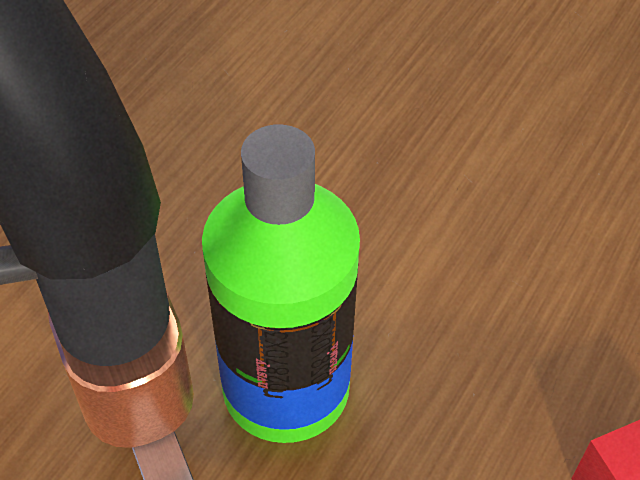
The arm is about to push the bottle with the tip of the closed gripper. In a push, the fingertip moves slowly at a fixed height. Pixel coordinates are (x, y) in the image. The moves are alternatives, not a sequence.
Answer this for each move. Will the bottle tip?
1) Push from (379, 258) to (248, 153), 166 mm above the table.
Yes.
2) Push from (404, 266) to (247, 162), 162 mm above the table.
Yes.
